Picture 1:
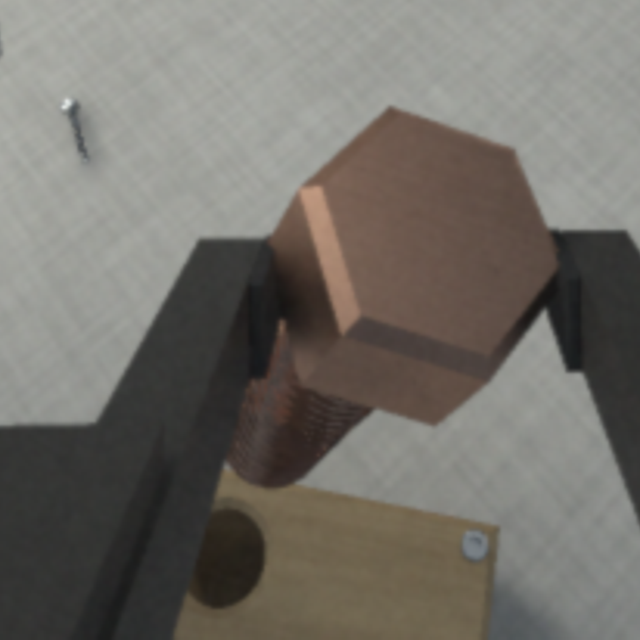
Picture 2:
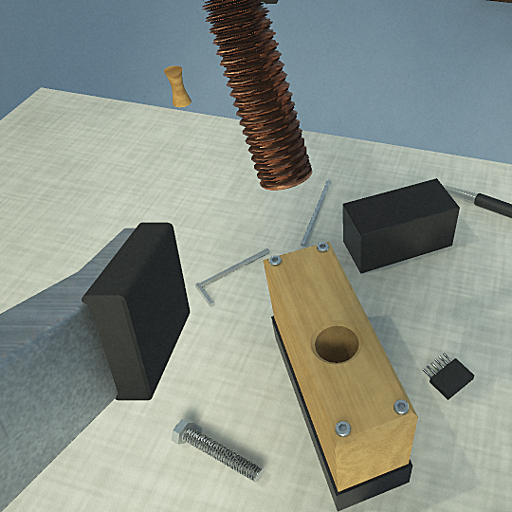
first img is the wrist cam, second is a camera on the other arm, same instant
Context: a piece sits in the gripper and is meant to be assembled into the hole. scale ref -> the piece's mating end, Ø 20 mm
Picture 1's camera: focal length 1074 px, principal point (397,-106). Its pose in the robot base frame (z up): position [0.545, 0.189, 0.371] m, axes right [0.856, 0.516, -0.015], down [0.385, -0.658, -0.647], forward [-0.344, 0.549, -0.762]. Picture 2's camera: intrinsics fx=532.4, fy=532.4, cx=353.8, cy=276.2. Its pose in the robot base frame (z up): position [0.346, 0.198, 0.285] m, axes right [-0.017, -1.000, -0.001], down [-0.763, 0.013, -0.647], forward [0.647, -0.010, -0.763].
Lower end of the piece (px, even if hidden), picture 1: (270,430)
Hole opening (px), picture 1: (221,555)
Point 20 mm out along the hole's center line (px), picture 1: (209,539)
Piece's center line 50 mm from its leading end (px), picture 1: (352,332)
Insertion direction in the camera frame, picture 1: [0.01, 0.65, 0.76]
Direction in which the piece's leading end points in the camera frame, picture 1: [-0.32, 0.64, 0.70]
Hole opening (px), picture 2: (336,341)
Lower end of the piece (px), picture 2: (286,178)
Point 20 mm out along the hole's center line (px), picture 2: (335,316)
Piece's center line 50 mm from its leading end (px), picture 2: (242,30)
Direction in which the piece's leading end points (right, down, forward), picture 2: [0.21, 0.81, 0.54]
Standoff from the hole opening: 84.7 mm
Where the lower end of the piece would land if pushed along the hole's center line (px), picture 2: (304,317)
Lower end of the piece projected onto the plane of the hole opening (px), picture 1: (307,524)
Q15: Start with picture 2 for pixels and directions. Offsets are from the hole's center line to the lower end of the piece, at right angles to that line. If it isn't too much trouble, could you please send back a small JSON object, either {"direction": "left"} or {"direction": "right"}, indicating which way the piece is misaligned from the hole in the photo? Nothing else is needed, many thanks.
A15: {"direction": "left"}
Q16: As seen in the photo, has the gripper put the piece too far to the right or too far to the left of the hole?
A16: It has put it too far to the left.
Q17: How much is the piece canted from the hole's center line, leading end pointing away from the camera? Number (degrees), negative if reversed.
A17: -17
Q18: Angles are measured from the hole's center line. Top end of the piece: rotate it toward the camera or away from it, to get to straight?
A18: Toward
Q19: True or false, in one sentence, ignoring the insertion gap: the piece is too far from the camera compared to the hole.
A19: True, it is too far from the camera.
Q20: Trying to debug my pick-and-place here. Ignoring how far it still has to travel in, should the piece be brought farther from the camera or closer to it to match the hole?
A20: Closer
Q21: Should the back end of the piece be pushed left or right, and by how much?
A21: Right, 10°
